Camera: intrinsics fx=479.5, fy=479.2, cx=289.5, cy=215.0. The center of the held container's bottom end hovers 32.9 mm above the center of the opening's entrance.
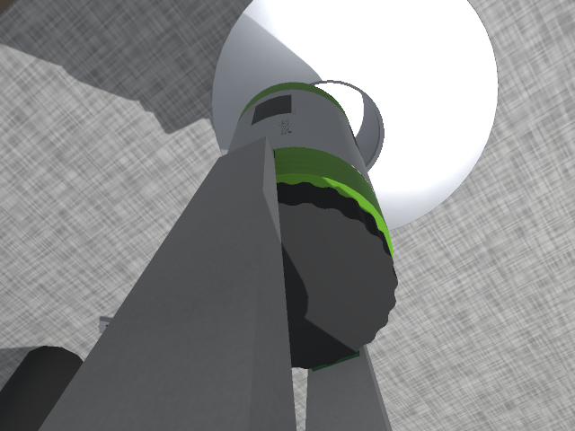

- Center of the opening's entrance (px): (328, 137)
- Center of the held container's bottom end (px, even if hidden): (293, 139)
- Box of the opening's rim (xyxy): [275, 84, 380, 185]
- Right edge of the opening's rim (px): (380, 132)
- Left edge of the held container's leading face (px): (240, 144)
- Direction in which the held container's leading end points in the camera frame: [0.00, -0.47, 0.88]
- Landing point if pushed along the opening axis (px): (294, 121)

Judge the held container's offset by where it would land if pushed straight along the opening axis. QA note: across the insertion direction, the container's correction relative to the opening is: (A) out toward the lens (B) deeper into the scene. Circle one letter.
B

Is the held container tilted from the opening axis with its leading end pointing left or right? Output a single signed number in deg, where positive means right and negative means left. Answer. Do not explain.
-1

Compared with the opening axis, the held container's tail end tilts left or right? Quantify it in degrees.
Right, 1°

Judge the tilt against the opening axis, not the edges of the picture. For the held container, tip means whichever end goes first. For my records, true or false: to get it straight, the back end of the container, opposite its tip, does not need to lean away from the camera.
True
